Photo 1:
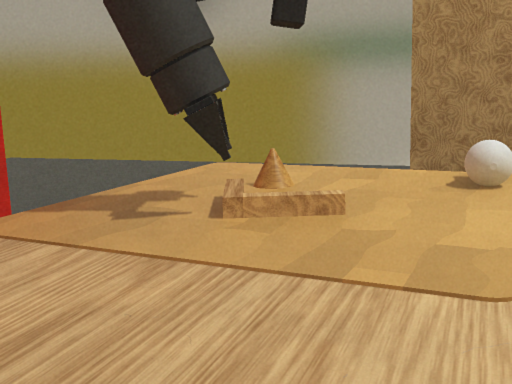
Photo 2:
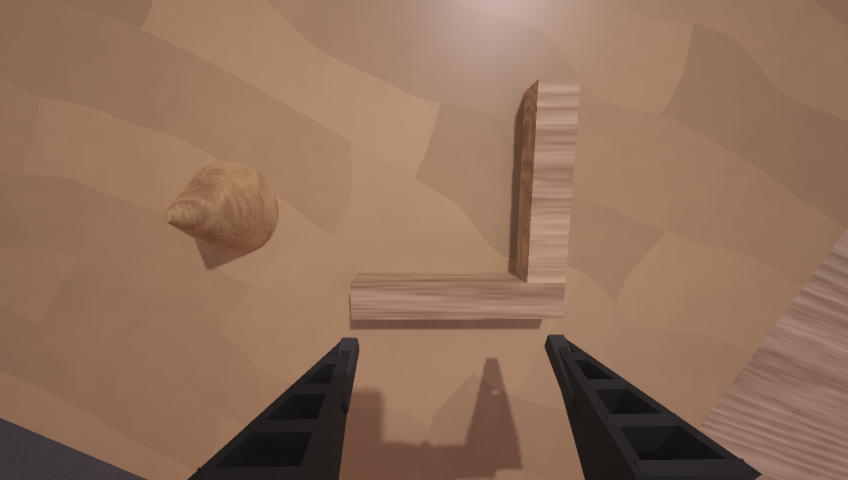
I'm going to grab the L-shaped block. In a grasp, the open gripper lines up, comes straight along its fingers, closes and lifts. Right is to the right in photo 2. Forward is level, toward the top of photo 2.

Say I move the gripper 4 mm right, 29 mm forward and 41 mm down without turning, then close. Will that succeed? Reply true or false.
false

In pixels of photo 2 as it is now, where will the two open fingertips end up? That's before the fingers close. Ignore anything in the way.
[382, 242] and [525, 240]

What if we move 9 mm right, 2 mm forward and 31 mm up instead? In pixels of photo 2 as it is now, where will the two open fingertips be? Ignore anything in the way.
[369, 392] and [624, 388]

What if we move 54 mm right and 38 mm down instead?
[489, 304] and [629, 301]

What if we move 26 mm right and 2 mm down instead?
[433, 340] and [615, 337]

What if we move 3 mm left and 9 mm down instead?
[355, 332] and [529, 329]
